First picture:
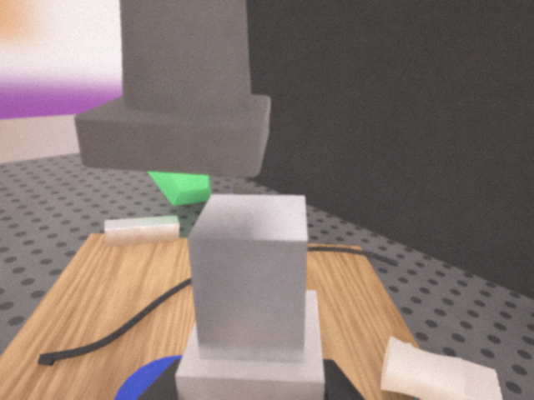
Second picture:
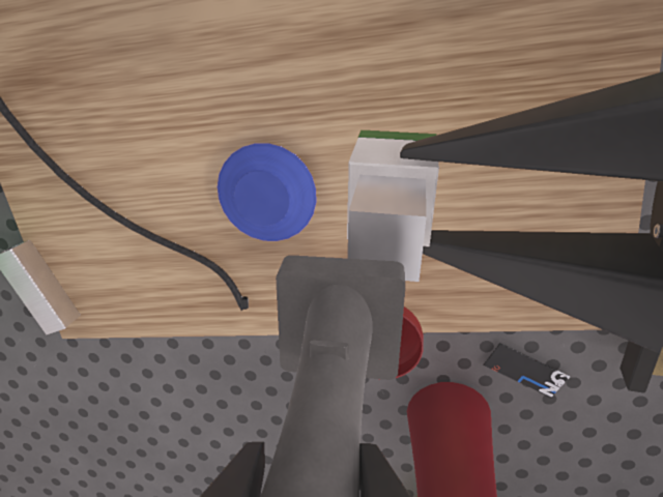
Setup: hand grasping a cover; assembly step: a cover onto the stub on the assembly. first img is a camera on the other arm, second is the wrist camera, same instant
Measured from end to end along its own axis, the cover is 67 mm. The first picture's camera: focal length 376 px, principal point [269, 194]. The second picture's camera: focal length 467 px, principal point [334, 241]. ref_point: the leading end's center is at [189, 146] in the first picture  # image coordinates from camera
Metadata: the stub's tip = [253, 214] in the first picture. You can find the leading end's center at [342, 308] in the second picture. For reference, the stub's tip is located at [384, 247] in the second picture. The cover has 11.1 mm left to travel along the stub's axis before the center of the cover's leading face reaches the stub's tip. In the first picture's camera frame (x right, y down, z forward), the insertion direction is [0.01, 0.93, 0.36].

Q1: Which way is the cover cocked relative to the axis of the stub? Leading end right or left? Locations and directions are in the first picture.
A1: left
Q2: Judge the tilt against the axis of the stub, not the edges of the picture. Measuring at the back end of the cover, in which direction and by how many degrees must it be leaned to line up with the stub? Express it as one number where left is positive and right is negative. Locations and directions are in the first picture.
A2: +3°
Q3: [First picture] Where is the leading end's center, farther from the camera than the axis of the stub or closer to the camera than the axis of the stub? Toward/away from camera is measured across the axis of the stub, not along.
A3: farther
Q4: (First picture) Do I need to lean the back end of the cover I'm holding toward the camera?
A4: No.
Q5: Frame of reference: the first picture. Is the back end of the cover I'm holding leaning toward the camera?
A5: Yes.
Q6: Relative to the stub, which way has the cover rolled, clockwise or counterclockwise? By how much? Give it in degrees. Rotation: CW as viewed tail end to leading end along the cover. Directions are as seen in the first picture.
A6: 0 degrees
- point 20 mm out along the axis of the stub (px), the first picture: [250, 110]
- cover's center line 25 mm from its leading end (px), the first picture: [183, 15]
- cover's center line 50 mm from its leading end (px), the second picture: [316, 467]
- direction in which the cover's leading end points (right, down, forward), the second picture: [0.11, -0.44, 0.89]
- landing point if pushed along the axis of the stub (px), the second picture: [347, 286]
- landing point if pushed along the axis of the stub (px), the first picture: [194, 194]
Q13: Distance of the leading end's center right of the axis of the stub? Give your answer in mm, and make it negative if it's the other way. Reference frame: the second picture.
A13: -8.3
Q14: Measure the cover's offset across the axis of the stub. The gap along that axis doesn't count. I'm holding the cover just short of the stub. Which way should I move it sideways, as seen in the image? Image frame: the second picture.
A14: Right.
